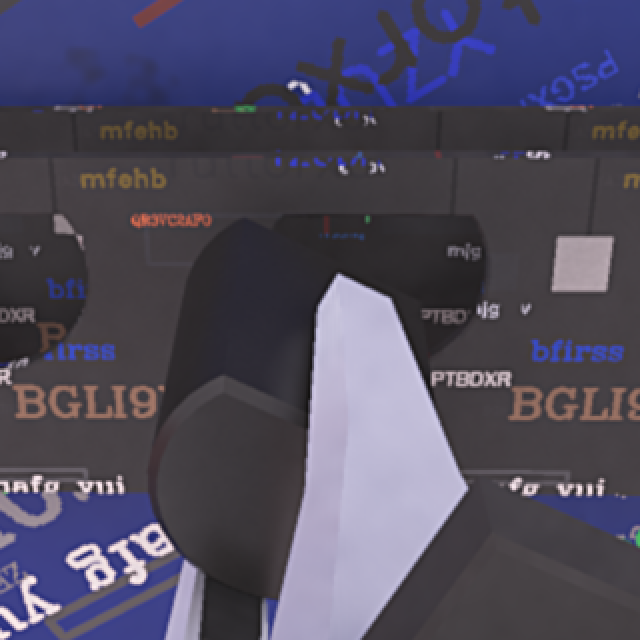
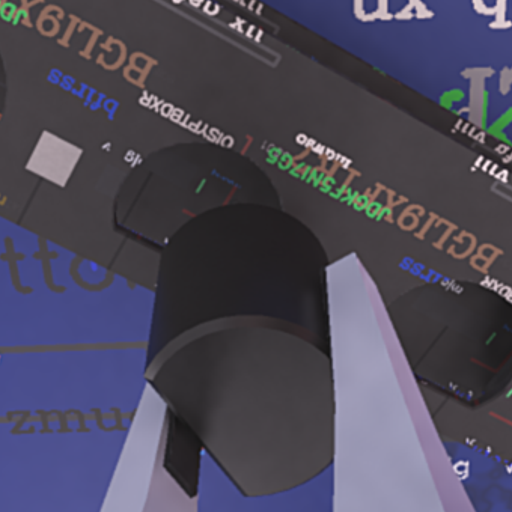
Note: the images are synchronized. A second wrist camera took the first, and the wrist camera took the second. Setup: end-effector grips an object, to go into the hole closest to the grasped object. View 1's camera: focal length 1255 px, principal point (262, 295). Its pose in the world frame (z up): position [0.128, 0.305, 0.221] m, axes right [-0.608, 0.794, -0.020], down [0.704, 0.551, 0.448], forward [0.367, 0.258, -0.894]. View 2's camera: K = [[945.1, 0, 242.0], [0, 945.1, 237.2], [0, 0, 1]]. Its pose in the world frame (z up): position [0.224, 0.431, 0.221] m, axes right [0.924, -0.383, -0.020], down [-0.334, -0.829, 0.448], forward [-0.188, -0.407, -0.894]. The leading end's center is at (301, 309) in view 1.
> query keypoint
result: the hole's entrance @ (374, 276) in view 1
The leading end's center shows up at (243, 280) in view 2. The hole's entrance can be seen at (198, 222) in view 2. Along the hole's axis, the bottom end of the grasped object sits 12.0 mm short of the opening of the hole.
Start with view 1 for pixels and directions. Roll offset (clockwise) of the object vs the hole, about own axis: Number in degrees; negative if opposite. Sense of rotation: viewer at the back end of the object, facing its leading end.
27

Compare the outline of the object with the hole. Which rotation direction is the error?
Clockwise

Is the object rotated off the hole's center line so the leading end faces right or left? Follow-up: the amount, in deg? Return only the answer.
1 deg right

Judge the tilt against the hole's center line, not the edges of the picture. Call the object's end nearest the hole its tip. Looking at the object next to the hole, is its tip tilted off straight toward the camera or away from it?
Its tip is tilted off toward the camera.

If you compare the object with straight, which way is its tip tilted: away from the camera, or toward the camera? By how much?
Toward the camera, 2 degrees

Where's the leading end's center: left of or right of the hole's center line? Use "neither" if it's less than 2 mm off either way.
left

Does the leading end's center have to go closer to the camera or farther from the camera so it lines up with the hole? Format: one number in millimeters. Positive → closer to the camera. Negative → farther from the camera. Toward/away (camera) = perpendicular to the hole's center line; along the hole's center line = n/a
-1.8
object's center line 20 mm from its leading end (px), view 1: (298, 389)
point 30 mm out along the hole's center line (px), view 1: (389, 382)
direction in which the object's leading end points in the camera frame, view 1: [0.04, -0.48, 0.88]
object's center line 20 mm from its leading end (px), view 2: (245, 338)
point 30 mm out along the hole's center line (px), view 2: (187, 302)
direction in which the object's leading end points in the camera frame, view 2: [-0.01, -0.43, 0.90]
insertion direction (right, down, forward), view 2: [0.02, -0.45, 0.89]
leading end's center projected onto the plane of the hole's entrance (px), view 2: (244, 250)
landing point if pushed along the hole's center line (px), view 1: (300, 270)
